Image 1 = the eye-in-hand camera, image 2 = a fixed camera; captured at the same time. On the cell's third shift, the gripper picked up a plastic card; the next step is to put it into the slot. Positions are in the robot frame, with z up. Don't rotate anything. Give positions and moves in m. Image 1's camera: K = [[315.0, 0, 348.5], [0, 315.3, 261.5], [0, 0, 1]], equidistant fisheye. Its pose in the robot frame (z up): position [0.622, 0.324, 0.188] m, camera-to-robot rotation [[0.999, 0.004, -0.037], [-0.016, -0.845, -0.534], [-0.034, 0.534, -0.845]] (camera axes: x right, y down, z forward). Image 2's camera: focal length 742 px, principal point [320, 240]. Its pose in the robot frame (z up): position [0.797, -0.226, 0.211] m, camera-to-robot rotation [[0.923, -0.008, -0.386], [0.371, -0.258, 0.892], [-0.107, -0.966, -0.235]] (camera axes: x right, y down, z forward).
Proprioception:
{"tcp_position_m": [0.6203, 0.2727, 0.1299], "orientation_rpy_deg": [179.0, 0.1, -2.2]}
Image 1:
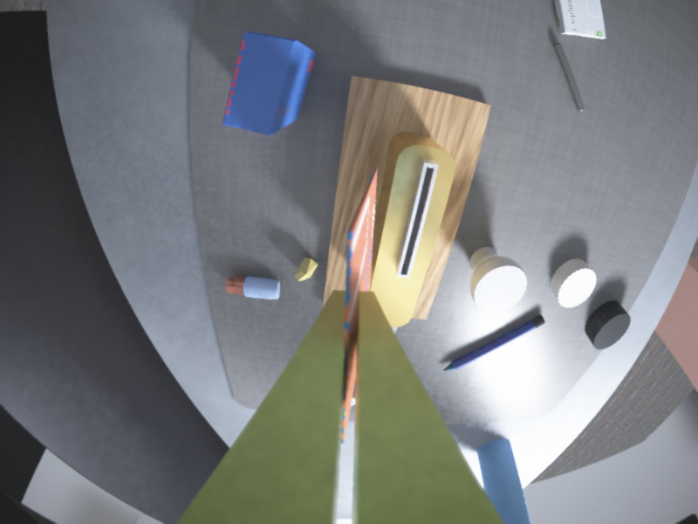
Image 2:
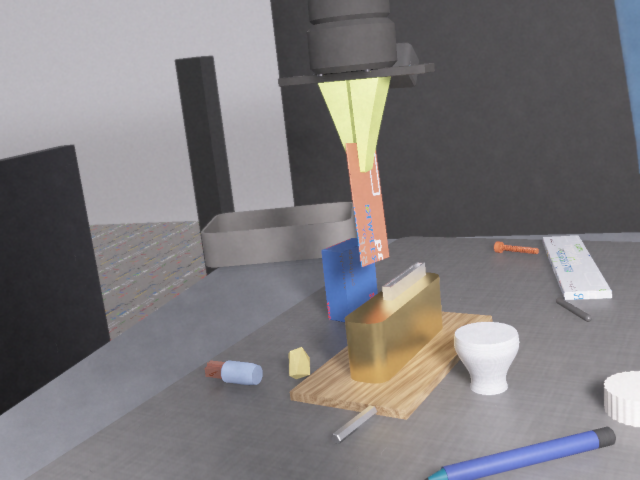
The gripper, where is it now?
[0.6203, 0.2727, 0.1299]
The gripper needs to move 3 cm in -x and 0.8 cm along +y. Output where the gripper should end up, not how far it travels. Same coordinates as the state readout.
[0.5903, 0.2807, 0.1299]
